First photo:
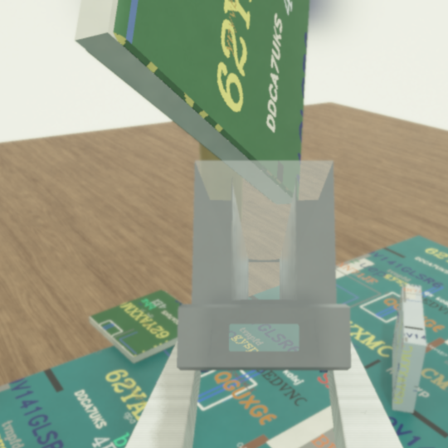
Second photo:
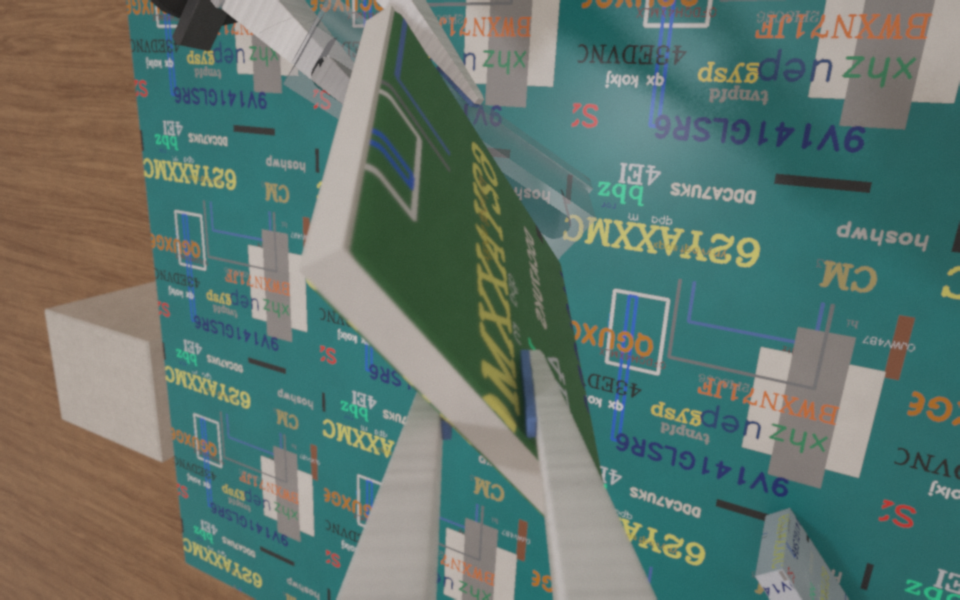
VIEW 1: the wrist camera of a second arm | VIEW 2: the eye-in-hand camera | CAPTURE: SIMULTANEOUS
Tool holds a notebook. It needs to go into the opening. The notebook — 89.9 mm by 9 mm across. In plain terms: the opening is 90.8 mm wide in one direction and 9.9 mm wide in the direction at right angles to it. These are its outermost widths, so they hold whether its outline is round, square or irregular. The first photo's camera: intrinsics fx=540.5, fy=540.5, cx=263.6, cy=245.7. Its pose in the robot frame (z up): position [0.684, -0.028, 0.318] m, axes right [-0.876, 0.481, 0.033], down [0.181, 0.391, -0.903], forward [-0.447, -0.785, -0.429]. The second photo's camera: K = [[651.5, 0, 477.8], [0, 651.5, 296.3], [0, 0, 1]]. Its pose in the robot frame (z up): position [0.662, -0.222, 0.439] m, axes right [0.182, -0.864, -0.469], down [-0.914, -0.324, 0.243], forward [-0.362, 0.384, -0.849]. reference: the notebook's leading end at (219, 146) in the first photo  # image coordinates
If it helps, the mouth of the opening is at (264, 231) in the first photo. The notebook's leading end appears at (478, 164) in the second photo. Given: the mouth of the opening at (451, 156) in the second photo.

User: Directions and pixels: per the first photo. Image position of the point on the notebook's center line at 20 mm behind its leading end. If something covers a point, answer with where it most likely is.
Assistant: (227, 71)
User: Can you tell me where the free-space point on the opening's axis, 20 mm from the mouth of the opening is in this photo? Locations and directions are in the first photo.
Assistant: (264, 147)
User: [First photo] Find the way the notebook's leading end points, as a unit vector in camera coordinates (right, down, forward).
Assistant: [-0.07, 0.97, -0.23]
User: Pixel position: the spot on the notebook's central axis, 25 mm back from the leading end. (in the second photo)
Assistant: (481, 218)
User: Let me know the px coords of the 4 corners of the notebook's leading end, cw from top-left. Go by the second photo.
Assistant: (367, 25), (395, 8), (561, 267), (539, 277)
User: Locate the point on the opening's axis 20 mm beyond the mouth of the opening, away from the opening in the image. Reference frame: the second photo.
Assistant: (449, 187)
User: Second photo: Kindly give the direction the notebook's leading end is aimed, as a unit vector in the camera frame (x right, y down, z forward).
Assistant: [-0.03, -0.67, 0.74]
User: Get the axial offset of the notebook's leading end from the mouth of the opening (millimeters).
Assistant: 21.0
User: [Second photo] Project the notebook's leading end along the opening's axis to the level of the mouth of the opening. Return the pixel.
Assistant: (477, 132)
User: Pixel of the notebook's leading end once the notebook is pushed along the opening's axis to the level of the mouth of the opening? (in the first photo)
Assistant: (218, 233)
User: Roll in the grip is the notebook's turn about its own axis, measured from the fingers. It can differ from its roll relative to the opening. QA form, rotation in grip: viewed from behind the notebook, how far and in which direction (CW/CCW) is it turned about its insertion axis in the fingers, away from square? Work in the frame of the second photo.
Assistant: 28.1° CCW
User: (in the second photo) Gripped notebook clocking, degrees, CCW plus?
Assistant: +28.1°
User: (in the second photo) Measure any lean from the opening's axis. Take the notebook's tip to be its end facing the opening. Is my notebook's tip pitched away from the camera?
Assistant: No.
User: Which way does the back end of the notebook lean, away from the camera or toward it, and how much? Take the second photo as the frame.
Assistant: Away from the camera, 5.4 degrees.
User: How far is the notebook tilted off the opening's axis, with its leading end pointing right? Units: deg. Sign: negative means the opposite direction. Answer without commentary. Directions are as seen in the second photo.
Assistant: -0.8
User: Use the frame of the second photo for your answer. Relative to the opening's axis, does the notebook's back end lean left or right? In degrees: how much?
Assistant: 0.8° right
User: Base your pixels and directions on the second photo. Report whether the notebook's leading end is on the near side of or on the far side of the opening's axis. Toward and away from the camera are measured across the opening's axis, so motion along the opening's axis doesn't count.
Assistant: near side
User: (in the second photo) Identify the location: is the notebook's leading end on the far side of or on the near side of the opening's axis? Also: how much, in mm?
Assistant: 7.4 mm to the near side
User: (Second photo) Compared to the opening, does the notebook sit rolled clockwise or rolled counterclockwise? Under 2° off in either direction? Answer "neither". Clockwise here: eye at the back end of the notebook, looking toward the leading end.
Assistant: clockwise
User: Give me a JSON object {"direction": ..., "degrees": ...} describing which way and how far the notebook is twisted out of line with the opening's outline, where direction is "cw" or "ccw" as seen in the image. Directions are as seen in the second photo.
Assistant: {"direction": "cw", "degrees": 23.8}
